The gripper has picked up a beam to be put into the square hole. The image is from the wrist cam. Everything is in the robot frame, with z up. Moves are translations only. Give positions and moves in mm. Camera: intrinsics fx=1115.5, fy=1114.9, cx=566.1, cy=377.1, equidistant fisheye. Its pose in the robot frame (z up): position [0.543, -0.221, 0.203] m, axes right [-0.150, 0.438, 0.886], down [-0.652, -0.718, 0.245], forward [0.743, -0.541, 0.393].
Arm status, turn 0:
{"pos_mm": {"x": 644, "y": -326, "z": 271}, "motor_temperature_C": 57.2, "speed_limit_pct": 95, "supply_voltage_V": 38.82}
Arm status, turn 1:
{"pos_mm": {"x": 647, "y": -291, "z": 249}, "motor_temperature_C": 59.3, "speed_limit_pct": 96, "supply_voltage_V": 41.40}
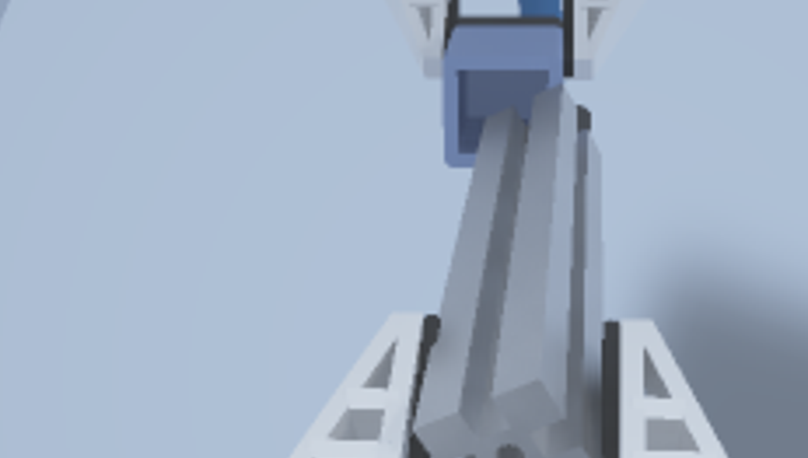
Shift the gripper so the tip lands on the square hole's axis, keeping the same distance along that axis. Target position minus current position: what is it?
{"x": 2, "y": 0, "z": -8}
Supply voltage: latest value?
41.40 V
